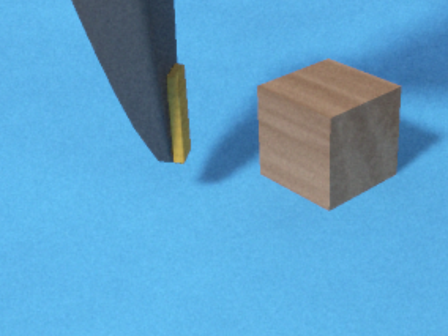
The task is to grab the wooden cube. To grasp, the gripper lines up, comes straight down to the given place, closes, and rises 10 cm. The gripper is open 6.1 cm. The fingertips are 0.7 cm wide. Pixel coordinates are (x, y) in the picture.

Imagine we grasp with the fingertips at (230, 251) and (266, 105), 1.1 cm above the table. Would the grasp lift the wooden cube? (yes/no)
no
